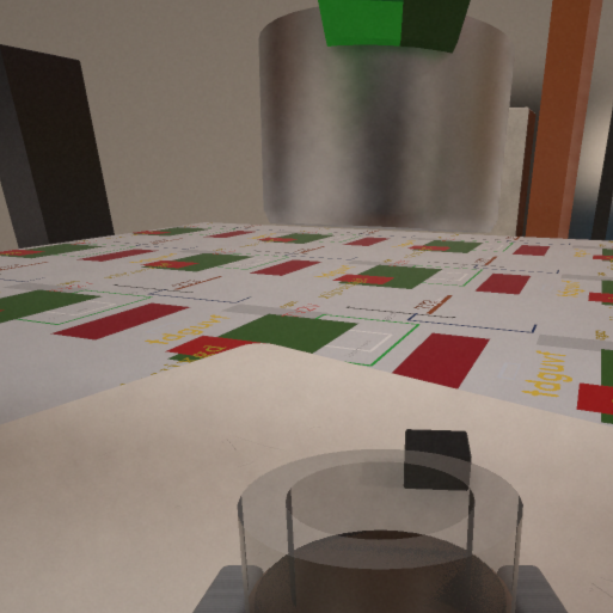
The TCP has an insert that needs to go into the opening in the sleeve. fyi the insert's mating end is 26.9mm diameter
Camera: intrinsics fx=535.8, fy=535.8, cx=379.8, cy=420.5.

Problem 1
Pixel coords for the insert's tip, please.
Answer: [380, 228]

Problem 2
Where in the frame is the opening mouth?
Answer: [380, 494]

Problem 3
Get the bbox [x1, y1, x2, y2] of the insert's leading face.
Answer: [270, 222, 489, 232]

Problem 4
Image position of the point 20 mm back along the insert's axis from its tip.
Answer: [388, 26]

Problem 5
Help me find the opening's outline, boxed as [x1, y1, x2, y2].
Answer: [285, 461, 474, 539]

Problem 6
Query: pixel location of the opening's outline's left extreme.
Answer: [287, 494]

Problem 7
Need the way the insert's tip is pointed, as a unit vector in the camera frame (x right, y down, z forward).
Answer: [-0.04, 0.94, 0.33]

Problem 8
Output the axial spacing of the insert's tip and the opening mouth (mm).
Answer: 36.1 mm

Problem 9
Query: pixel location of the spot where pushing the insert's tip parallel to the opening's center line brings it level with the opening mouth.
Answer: [380, 508]

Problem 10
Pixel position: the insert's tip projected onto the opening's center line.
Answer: [380, 230]

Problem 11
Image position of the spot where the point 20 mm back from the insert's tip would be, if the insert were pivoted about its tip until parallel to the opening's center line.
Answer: [380, 30]

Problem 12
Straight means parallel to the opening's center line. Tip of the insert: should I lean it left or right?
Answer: Right.

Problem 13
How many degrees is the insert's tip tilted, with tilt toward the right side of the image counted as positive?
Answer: -2.3°

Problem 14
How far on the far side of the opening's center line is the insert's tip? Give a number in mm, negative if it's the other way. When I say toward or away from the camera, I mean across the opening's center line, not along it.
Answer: -4.7

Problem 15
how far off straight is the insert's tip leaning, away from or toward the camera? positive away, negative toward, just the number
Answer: +3.2°

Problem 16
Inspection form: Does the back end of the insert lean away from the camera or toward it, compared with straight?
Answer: The back end leans 3.2° toward the camera.
